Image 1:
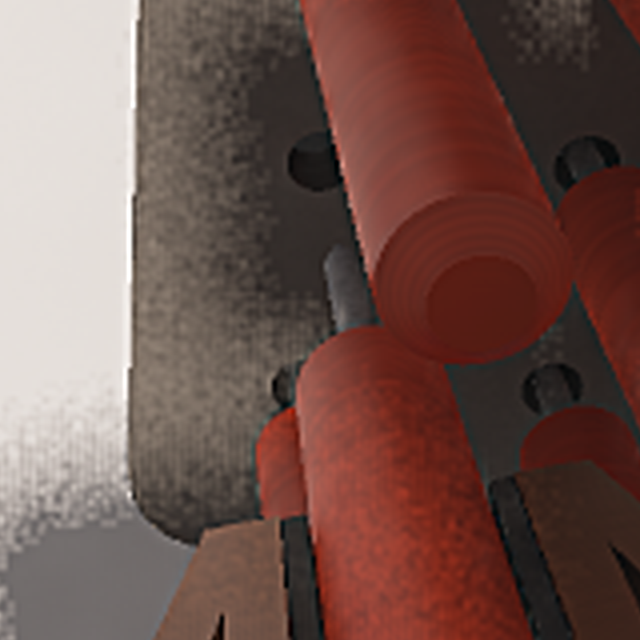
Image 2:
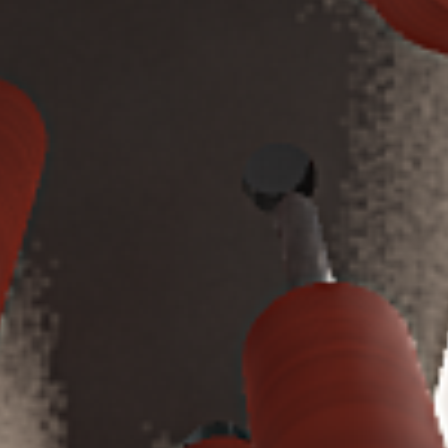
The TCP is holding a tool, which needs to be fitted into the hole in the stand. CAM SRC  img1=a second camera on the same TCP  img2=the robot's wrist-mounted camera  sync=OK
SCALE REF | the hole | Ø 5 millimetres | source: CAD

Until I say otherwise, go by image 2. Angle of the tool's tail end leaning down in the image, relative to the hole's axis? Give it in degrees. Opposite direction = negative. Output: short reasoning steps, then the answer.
Leading end at (290, 192)
30 mm back along its center line: (338, 409)
If it were straight, that would be at (334, 317)
The difference has a component of 93.8 px down in the image
At about 19.95 px/mm, that's 93.8 / 19.95 = 4.7 mm
Its tail end leans asin(4.7 / 30) = 9° that way, so its leading end points up in the image
Final answer: 9
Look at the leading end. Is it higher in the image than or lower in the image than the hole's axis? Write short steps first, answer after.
Leading end at (290, 192), hole at (279, 178)
Gap along the axis ≈ 10.8 mm
Pushed straight in, it lands at (279, 160)
Its miss has a component of 18.3 px up in the image
Scale that way ≈ 14.36 px/mm
Offset = 18.3 / 14.36 = 1.3 mm
Final answer: higher
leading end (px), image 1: (338, 246)
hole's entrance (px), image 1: (320, 161)
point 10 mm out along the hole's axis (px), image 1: (334, 225)
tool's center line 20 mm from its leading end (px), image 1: (364, 363)
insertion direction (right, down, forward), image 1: [-0.02, -0.47, 0.89]
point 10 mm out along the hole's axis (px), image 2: (289, 209)
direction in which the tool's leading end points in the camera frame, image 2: [0.02, -0.32, 0.95]
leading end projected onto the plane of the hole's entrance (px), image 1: (322, 176)
